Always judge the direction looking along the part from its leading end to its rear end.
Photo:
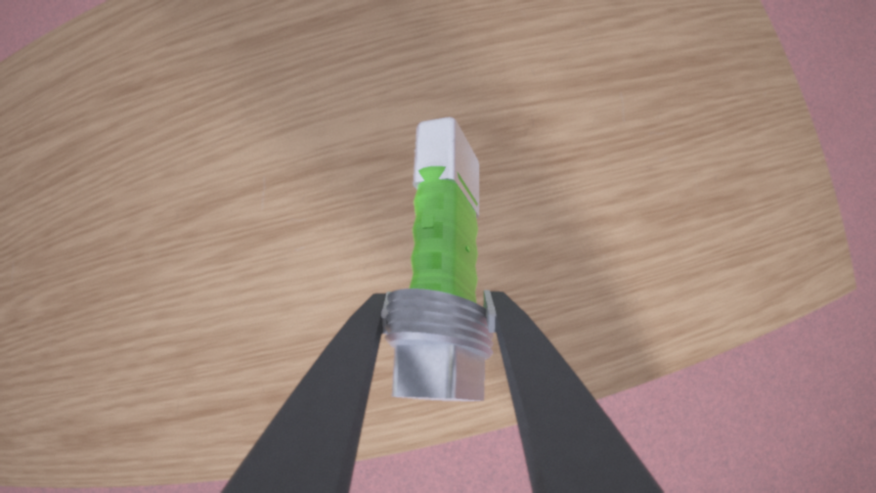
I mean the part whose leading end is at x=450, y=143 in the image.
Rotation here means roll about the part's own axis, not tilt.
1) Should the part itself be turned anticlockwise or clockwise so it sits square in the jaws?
Anticlockwise
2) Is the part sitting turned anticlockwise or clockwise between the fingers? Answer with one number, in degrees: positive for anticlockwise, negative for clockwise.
-19
